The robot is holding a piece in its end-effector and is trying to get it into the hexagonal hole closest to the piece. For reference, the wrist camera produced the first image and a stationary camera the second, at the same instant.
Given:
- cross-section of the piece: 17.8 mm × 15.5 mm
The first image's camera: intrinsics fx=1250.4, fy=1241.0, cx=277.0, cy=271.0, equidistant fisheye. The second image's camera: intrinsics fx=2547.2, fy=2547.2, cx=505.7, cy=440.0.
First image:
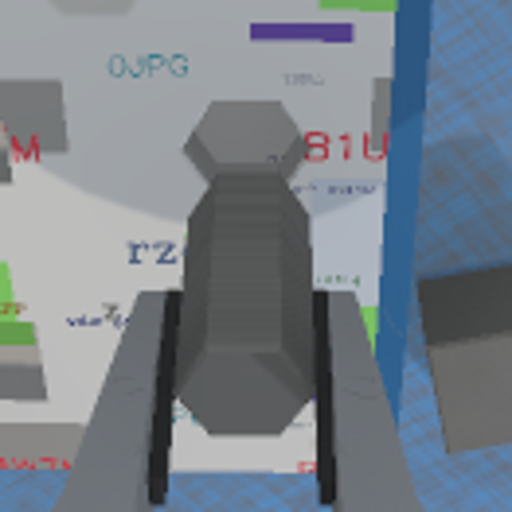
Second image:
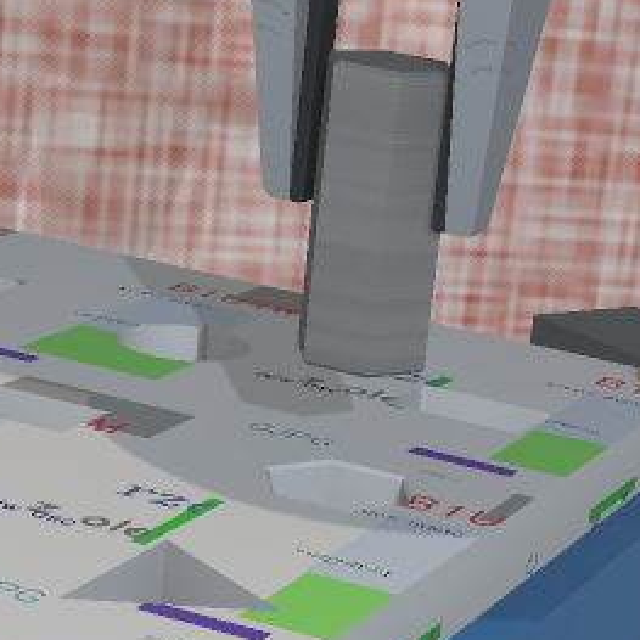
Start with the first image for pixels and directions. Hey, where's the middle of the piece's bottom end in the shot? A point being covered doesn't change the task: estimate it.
(249, 214)

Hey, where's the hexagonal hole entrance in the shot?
(245, 150)

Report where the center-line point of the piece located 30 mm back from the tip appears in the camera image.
(245, 350)

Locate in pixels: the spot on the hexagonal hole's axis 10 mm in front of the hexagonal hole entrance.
(244, 185)

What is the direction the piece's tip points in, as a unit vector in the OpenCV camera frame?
[0.00, -0.62, 0.79]

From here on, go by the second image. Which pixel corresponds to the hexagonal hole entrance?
(339, 484)

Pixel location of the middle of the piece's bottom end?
(359, 360)

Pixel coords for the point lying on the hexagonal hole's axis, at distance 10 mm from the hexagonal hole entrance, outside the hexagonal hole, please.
(347, 411)

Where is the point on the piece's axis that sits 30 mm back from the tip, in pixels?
(386, 128)

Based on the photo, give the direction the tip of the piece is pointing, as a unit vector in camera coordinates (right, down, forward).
[-0.13, 0.95, 0.29]

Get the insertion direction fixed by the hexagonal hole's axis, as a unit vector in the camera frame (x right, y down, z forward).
[-0.12, 0.95, 0.29]

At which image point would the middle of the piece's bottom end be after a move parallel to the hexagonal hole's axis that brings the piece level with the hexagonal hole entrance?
(345, 486)

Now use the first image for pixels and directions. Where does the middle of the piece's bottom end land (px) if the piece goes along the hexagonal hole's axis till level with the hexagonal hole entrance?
(251, 151)

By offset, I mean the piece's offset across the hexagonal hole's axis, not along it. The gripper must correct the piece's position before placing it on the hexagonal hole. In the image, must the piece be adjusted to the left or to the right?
To the left

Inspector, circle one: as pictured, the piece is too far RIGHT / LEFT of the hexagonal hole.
Right

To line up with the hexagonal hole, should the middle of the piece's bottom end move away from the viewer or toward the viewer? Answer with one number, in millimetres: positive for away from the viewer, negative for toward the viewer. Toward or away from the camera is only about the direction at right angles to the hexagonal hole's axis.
0

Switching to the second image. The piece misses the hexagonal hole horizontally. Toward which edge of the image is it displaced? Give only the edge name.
right

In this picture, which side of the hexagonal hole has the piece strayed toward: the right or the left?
It has strayed toward the right.
